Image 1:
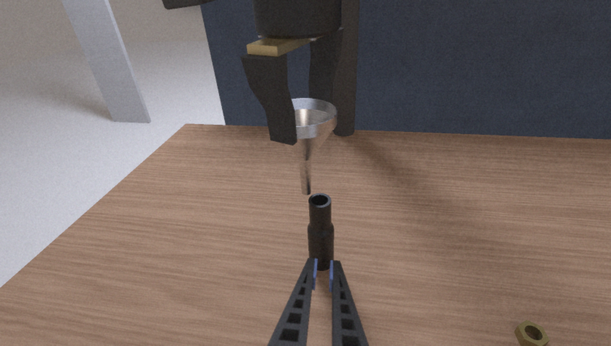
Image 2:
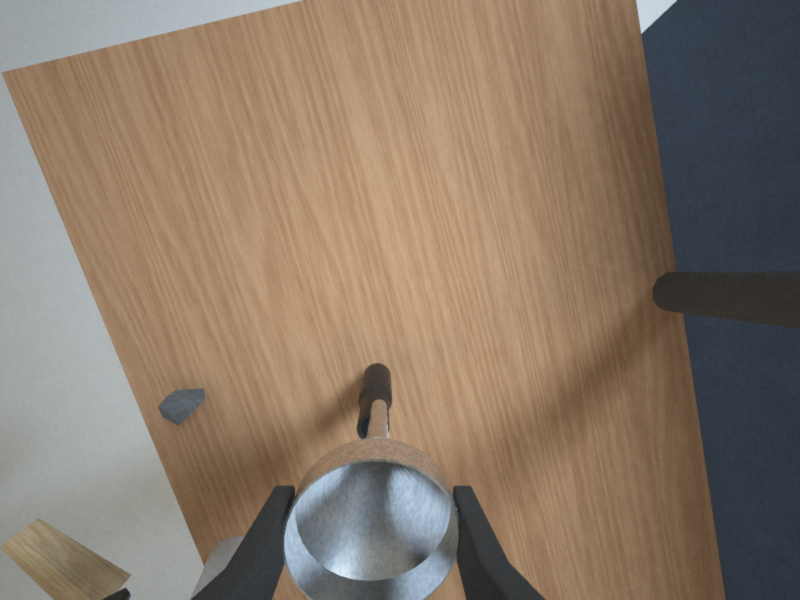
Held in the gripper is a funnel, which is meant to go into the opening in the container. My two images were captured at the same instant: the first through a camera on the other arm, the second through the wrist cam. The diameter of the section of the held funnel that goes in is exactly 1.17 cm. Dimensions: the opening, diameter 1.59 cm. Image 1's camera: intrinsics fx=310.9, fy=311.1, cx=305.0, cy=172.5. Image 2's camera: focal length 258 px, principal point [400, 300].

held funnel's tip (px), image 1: [306, 192]
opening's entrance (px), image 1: [319, 200]
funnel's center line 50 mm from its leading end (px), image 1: [304, 146]
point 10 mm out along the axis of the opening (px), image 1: [319, 191]
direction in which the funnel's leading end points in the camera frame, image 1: [0.04, 0.82, 0.57]
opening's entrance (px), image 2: [373, 428]
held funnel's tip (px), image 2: [379, 406]
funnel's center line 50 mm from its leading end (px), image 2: [376, 464]
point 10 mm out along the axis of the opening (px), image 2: [372, 437]
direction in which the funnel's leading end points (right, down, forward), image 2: [-0.06, -0.11, 0.99]
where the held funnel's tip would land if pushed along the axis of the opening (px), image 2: [379, 405]
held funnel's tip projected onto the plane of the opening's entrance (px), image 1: [306, 193]
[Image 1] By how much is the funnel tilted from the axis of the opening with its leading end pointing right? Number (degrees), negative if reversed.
0
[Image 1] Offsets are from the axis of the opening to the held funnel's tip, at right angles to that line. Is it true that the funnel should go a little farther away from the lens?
No
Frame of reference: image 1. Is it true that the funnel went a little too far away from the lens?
Yes
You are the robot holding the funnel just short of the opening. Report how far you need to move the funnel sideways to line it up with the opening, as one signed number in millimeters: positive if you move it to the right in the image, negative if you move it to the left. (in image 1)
+12.2 mm
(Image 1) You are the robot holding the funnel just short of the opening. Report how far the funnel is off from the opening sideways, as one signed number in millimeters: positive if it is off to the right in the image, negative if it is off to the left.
-12.2 mm
